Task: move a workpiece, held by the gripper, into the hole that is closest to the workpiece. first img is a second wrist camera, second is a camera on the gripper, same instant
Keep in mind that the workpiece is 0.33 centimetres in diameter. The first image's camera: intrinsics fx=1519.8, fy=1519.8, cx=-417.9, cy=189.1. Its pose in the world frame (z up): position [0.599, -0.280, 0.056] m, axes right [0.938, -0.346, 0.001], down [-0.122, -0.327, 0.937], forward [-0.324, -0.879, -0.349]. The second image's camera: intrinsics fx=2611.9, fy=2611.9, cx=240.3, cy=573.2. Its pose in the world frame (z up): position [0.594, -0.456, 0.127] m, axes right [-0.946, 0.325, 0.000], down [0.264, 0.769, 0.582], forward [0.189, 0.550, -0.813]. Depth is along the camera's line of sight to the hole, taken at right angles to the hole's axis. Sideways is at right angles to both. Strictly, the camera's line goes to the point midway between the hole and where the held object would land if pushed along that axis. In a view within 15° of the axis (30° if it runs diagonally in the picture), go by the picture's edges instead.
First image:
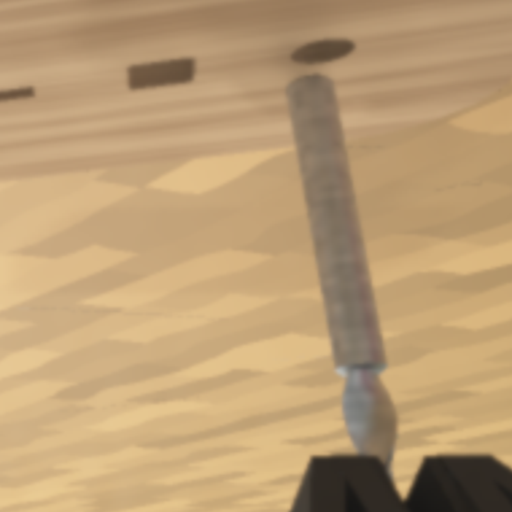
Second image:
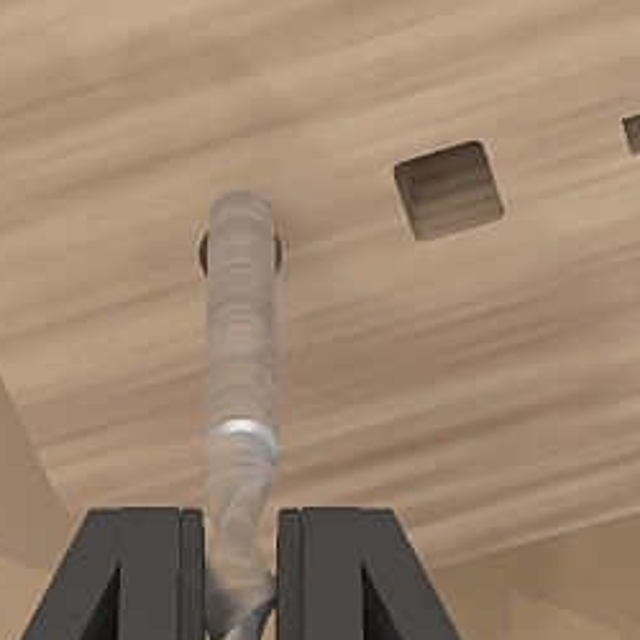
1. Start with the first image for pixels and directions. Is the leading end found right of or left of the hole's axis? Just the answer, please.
Left
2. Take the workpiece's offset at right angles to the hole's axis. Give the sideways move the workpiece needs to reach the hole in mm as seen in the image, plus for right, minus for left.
+1.3 mm
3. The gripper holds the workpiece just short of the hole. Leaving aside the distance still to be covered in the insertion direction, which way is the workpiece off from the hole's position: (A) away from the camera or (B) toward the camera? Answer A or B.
A
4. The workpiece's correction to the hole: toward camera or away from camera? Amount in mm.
Toward camera, 2.5 mm.
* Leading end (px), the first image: (308, 81)
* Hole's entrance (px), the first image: (322, 51)
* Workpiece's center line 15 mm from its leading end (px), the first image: (343, 273)
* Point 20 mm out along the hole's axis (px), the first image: (372, 314)
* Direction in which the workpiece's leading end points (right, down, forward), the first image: [0.00, -0.94, 0.35]
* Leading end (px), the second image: (241, 216)
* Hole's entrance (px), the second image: (240, 255)
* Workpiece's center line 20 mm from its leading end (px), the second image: (241, 427)
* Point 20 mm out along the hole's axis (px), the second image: (240, 467)
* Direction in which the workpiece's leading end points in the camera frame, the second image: [0.00, -0.58, 0.81]
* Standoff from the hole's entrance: 1.1 mm
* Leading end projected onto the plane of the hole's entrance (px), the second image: (241, 205)
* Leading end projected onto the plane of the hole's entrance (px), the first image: (306, 68)
